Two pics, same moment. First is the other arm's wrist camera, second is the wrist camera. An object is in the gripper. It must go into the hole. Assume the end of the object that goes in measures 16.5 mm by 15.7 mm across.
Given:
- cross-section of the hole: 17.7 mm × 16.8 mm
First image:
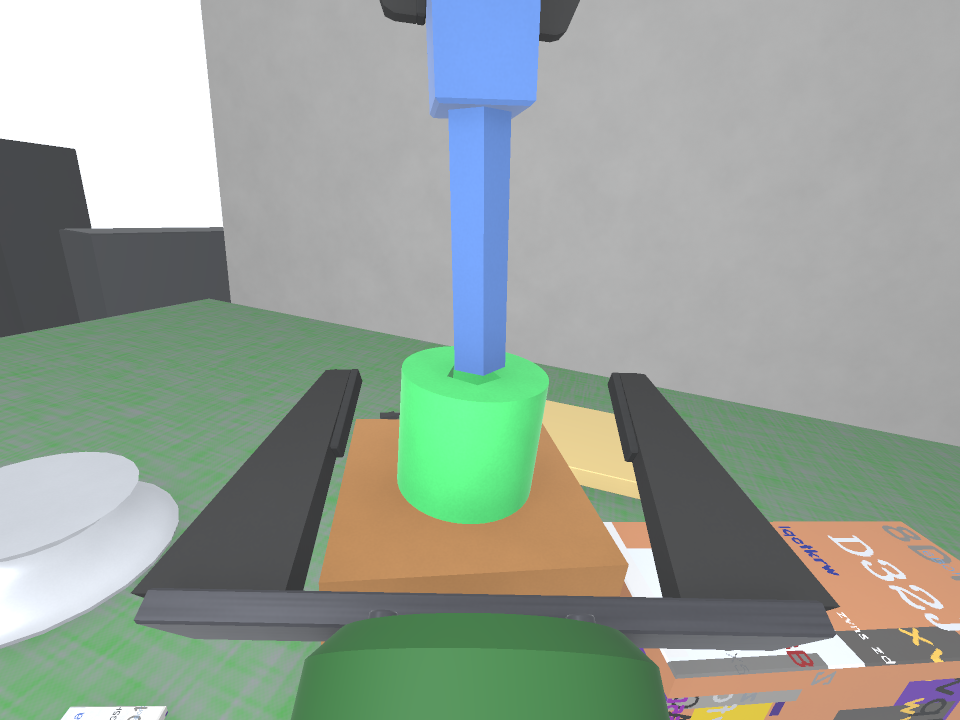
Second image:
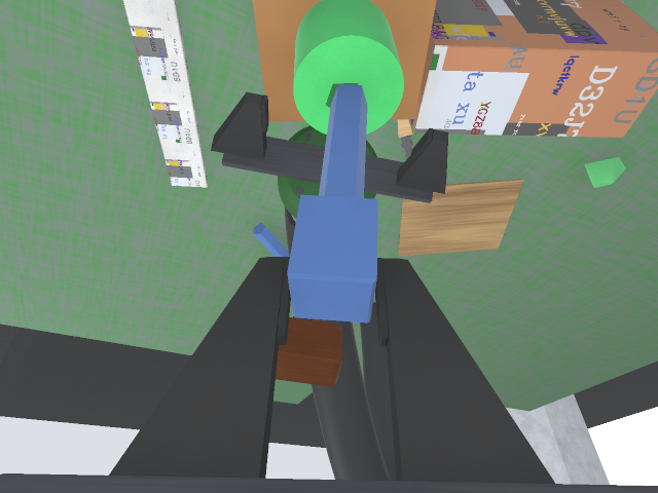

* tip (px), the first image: (478,365)
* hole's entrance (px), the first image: (473,373)
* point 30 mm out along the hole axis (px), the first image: (482,282)
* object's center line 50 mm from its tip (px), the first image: (478,202)
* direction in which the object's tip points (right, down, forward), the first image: [0.00, 0.93, 0.38]
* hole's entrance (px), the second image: (344,99)
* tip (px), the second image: (349,99)
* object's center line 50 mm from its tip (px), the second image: (342,175)
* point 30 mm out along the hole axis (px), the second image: (348,139)
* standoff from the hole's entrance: 3 mm
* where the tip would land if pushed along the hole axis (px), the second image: (349,96)
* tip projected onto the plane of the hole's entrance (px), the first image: (478,372)

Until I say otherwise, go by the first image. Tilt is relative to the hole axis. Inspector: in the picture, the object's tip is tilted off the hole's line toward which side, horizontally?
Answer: Right

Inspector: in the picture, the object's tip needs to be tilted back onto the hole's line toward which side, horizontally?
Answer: Left

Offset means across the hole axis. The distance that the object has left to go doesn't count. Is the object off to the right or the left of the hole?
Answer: It's off to the right.

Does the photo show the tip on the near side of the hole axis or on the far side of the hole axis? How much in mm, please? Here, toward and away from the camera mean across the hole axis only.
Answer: far side, 2 mm

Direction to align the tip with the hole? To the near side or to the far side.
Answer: near side

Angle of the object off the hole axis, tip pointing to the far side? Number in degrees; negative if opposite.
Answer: +2.3
